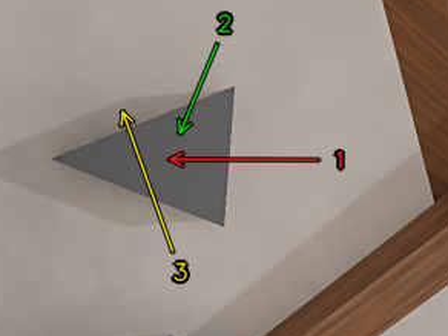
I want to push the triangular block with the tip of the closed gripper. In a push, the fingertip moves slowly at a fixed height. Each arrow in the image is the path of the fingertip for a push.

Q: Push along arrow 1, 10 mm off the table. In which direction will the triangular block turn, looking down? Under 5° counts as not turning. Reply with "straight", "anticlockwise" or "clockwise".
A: straight

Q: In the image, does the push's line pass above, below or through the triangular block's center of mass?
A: Through it

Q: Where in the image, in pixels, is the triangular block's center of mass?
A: (167, 158)

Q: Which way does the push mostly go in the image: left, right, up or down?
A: left

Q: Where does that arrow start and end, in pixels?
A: From (318, 159) to (170, 159)
